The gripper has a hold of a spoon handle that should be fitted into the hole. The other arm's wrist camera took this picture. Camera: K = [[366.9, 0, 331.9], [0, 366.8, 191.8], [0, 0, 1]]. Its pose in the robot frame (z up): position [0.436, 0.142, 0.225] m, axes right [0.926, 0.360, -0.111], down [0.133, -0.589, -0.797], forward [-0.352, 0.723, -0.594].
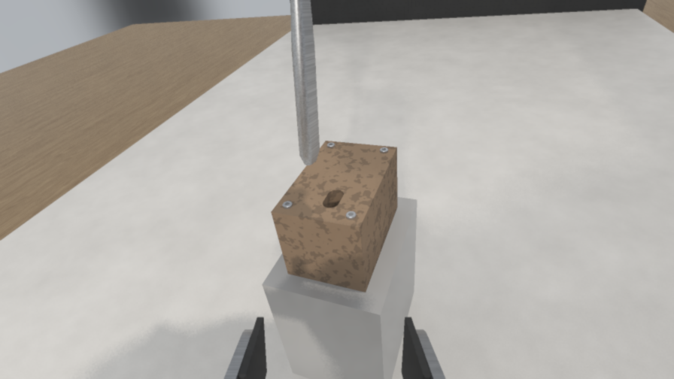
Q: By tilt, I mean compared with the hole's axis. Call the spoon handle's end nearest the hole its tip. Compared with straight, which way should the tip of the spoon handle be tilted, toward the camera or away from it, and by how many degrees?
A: Away from the camera, 10°
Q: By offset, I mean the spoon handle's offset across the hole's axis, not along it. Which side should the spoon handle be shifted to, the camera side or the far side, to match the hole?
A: The far side, 12.6 mm.
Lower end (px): (310, 162)
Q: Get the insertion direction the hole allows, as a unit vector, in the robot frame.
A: [0.00, 0.00, -1.00]
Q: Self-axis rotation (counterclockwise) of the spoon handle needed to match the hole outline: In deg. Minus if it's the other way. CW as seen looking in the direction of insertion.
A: 0
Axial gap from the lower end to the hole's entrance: 28.0 mm
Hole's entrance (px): (333, 198)
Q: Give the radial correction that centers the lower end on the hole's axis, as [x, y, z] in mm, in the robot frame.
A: [0.2, 14.3, 0.0]
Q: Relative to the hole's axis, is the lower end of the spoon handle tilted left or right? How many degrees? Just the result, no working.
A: Left, 6°
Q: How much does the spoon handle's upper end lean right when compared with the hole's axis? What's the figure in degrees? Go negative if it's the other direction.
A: 6
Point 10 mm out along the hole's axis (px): (330, 180)
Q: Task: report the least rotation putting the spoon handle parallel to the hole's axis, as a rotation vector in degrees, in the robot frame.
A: [11, 0, 0]
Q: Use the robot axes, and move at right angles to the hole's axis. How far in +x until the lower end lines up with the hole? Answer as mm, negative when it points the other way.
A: 0.2
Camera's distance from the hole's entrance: 16.2 cm
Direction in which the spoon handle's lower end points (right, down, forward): [0.03, 0.89, 0.45]
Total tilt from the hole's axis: 11°
